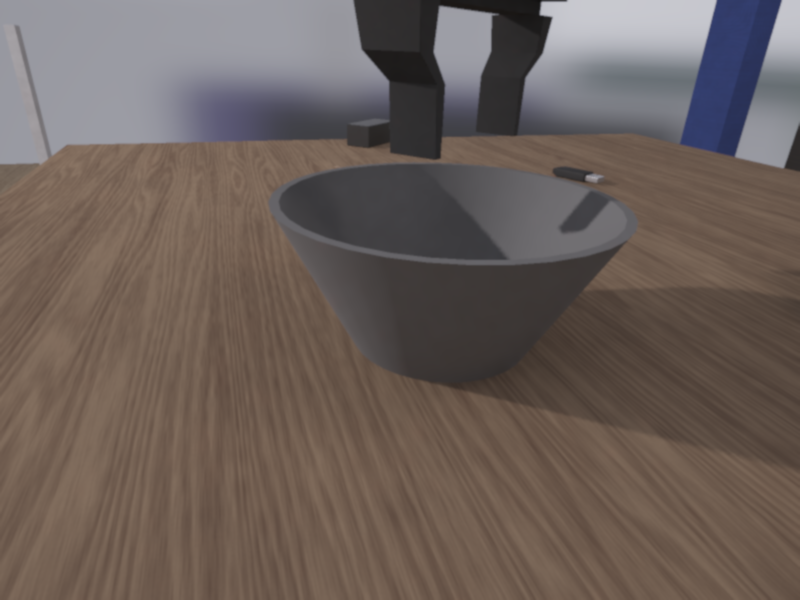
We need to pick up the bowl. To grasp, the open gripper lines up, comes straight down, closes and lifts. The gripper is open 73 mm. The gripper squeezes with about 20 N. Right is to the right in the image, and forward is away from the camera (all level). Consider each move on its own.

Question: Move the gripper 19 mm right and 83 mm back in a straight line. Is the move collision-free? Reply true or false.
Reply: true

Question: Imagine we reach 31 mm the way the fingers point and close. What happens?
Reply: It swings in the fingers, since they grip too far from its center of mass.

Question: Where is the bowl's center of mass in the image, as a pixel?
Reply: (443, 276)

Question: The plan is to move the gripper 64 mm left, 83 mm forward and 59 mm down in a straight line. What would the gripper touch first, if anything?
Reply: The bowl

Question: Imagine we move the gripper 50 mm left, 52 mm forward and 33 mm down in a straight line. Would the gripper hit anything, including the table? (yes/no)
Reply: yes
